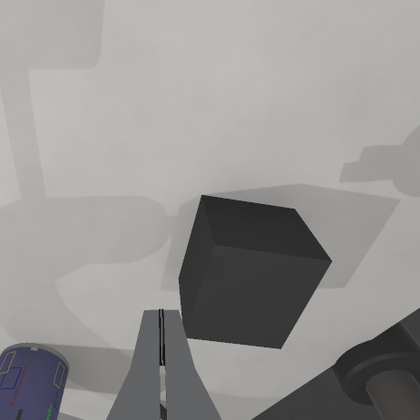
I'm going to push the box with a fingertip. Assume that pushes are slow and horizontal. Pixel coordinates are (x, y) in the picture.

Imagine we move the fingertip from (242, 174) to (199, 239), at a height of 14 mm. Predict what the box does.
It slides, and turns counterclockwise by about 25° (seen from above).
